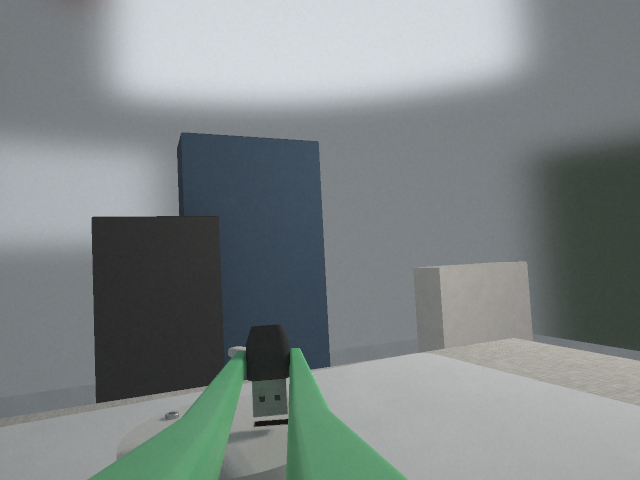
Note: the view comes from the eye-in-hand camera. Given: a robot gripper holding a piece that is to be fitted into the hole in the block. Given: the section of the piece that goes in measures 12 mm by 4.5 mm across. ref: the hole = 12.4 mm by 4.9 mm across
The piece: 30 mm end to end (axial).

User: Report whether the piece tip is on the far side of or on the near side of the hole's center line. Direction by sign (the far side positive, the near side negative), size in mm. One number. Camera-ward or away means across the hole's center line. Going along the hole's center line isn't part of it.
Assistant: -4.8
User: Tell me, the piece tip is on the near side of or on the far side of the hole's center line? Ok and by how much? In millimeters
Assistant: near side, 4.8 mm
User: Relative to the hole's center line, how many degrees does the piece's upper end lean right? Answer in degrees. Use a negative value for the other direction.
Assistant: 0
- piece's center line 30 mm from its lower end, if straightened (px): (267, 327)
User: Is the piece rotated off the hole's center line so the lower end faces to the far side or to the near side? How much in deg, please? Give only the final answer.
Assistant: near side, 12°
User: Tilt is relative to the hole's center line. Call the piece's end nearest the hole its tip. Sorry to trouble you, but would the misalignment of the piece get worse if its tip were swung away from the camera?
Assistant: No
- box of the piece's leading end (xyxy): [252, 412, 288, 417]
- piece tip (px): (271, 415)
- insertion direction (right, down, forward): [0.05, 1.00, -0.05]
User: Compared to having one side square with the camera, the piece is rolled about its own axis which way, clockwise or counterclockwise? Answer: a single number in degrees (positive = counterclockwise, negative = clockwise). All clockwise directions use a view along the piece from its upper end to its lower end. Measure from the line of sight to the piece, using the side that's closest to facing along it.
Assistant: -4
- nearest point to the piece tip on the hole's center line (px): (271, 410)
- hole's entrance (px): (271, 422)
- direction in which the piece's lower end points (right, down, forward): [0.08, 0.96, -0.25]
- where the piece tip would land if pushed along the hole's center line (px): (271, 428)
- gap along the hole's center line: 4.4 mm
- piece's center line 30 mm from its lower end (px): (266, 327)
